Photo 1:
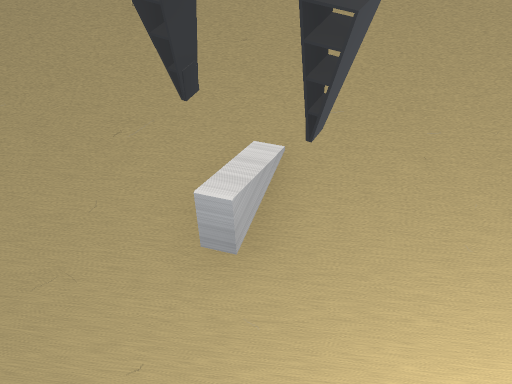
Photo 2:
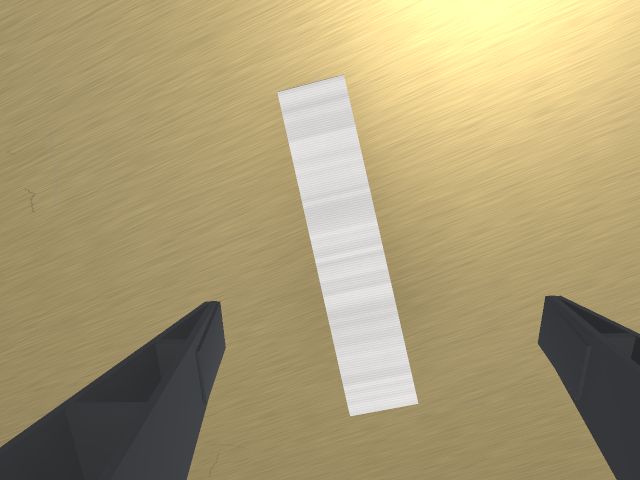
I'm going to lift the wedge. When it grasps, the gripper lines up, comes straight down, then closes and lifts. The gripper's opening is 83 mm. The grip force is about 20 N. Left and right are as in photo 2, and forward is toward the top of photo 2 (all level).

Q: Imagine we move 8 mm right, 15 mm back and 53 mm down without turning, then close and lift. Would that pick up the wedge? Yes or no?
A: Yes

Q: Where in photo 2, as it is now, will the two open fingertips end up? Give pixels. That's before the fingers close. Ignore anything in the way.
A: (274, 283) and (497, 280)
